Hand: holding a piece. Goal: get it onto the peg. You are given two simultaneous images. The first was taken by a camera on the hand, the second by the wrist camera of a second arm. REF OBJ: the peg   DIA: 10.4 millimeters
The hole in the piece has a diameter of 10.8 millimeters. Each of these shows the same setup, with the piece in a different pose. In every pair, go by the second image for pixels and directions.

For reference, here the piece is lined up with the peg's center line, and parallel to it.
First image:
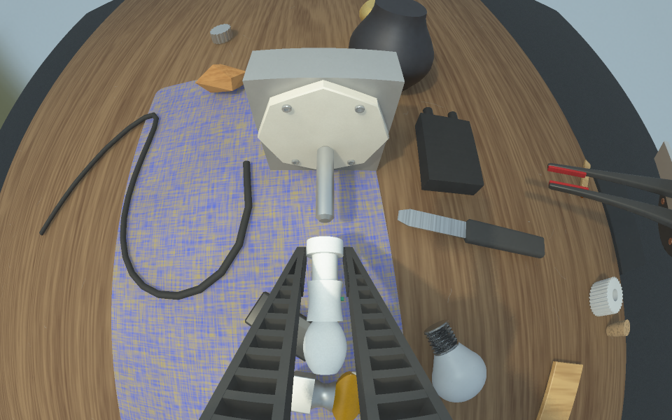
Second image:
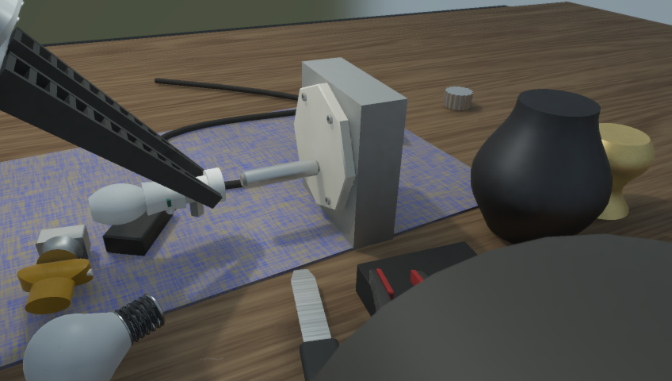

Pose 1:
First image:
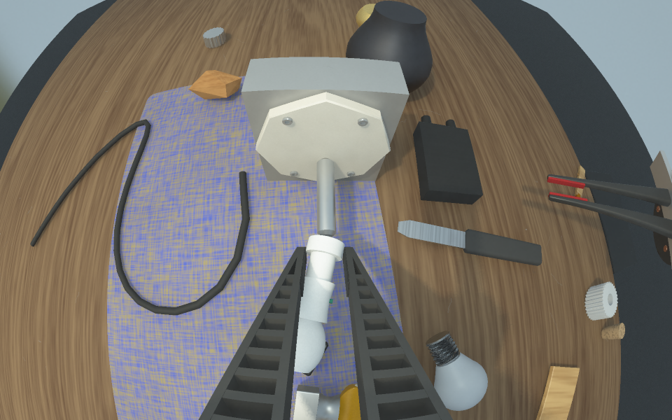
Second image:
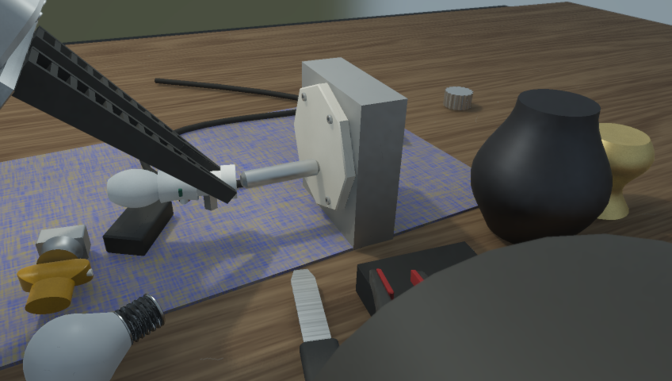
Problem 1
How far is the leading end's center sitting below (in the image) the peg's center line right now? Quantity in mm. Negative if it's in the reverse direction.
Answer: 0
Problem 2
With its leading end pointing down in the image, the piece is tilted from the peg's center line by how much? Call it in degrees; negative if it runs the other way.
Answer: 7
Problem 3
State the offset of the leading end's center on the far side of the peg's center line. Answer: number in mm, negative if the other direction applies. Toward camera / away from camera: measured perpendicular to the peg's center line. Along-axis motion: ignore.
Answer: 0
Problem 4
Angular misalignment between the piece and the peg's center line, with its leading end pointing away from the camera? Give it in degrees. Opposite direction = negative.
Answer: -12
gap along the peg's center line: 3 mm
